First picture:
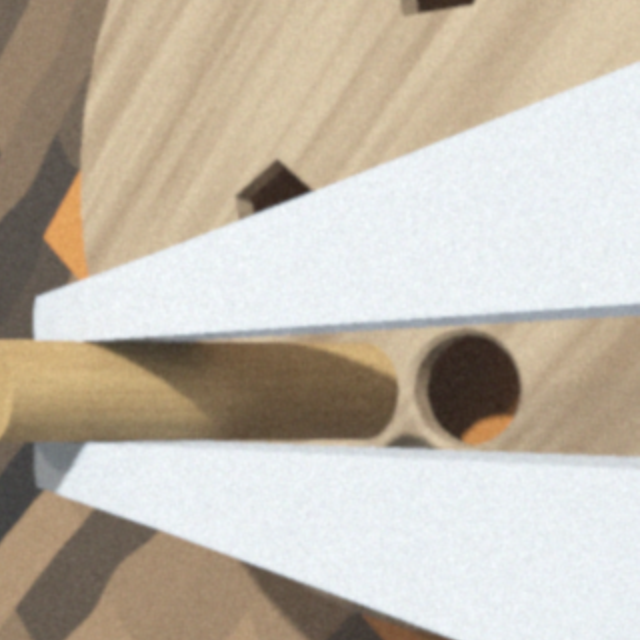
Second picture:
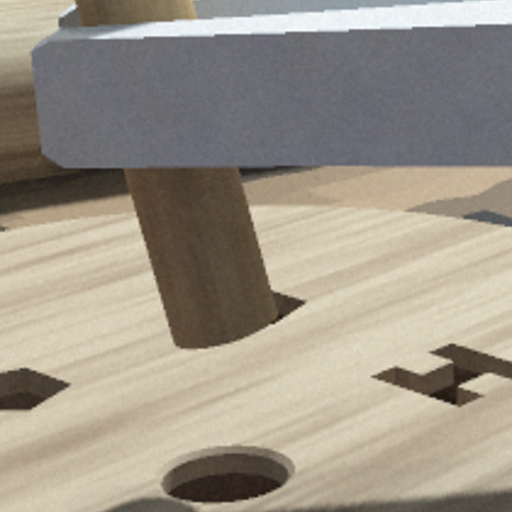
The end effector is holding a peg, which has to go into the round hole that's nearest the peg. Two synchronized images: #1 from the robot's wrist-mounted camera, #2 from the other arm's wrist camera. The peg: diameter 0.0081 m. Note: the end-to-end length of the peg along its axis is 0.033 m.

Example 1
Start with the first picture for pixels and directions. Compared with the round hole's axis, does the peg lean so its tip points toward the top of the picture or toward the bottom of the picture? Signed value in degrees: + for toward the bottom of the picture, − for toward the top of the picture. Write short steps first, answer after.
Tip at [363, 391]
30 mm back along its center line: [29, 391]
If it were straight, that would be at [84, 395]
The difference has a component of 5.4 px toward the top of the picture
At about 13.1 px/mm, that's 5.4 / 13.1 = 0.4 mm
Its back end leans asin(0.4 / 30) = 1° that way, so its tip points toward the bottom of the picture
Final answer: 1

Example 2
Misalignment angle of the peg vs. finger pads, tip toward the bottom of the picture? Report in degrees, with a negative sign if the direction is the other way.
1

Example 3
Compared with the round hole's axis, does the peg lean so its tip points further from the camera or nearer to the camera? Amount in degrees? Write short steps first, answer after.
If it were straight, the peg would be seen about 38° from end-on
It's seen about 52° from end-on
Its back end leans 52 - 38 = 14° further from the camera, so its tip points nearer to the camera
Final answer: 14 degrees nearer

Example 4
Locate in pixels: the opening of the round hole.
[461, 390]

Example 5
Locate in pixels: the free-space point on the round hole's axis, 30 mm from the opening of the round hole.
[209, 393]

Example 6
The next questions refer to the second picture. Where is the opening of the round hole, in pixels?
[225, 473]

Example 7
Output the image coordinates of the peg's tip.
[225, 327]

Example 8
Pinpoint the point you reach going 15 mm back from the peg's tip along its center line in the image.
[176, 150]

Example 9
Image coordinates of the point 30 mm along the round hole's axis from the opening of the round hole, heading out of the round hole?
[223, 116]

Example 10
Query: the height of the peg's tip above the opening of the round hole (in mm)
12.6

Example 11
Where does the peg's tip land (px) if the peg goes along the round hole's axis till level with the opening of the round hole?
[226, 473]

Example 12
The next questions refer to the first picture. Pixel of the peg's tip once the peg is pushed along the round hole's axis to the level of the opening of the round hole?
[462, 390]

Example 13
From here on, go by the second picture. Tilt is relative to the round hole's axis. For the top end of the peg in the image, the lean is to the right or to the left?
left

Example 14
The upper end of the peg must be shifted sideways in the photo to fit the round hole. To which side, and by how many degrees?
Right, 14°
